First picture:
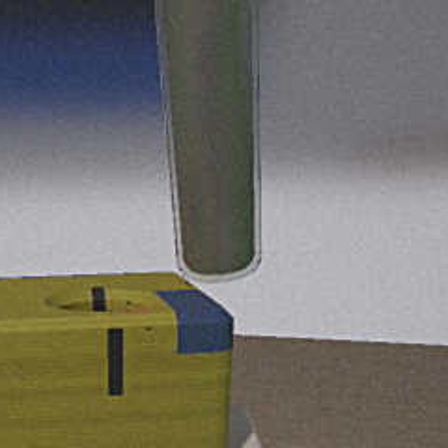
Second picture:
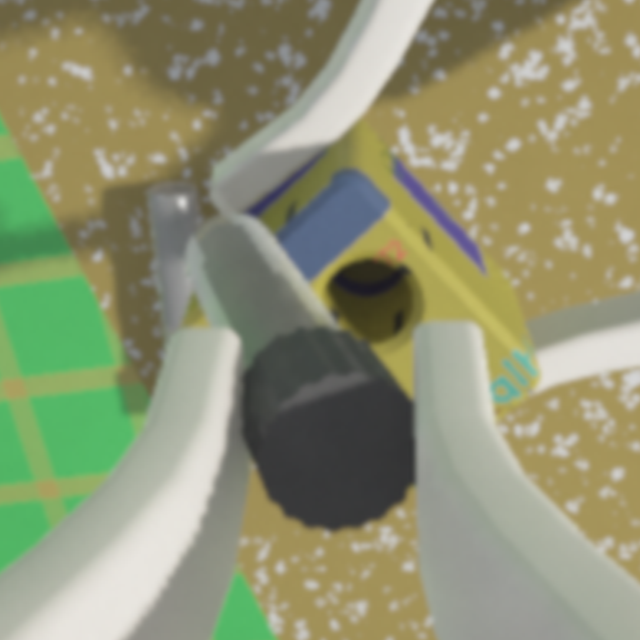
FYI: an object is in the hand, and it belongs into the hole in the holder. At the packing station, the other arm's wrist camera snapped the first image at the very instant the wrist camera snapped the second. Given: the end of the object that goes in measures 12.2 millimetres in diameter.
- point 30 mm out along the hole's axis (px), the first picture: [97, 40]
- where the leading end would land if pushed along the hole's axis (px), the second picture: [232, 251]

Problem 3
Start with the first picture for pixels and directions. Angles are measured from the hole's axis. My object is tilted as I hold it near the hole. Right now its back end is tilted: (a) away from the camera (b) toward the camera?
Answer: b

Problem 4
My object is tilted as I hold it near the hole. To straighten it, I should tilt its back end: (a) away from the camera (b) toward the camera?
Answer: a
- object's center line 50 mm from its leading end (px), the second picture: [313, 401]
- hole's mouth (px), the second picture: [367, 305]
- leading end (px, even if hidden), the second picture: [230, 257]
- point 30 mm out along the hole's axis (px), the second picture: [370, 399]
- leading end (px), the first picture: [219, 267]
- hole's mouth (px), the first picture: [102, 299]

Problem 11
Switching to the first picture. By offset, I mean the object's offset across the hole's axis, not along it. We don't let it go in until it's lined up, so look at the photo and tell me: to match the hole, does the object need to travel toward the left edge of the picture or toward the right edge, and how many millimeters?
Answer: Toward the left edge, 16.1 mm

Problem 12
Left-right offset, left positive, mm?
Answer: -16.1 mm

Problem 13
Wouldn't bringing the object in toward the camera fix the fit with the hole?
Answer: Yes

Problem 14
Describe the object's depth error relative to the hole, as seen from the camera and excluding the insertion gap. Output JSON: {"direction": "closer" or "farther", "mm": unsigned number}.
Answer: {"direction": "farther", "mm": 11.4}
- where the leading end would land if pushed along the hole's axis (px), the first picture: [218, 284]

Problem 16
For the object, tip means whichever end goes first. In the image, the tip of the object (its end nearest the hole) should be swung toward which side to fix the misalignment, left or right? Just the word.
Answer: left
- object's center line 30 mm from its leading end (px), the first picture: [207, 30]
